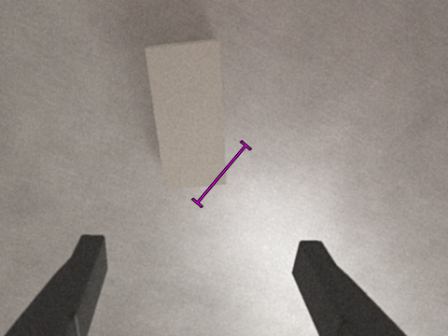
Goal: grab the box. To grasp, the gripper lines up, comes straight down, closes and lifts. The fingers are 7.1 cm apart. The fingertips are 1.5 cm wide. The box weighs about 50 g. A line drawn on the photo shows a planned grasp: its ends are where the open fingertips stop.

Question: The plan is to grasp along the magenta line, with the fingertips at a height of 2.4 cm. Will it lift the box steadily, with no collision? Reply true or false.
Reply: false
